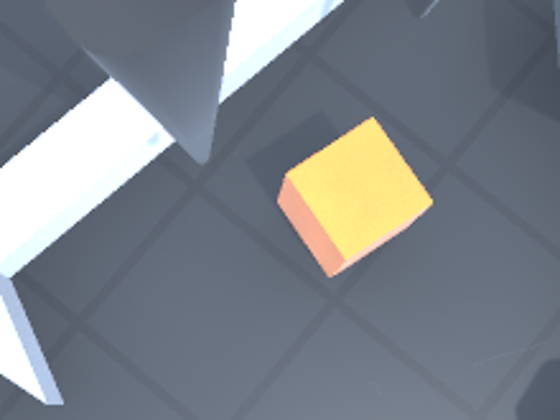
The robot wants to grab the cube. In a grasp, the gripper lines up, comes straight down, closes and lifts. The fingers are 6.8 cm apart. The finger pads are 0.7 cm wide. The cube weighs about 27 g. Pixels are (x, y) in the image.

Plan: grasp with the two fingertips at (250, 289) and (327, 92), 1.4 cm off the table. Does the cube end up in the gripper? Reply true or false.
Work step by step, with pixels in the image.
Way in: clear.
The fingers overlap it by 1.7 cm from their tips.
They meet a corner or a slope.
That's too steep for friction to hold.
Answer: false
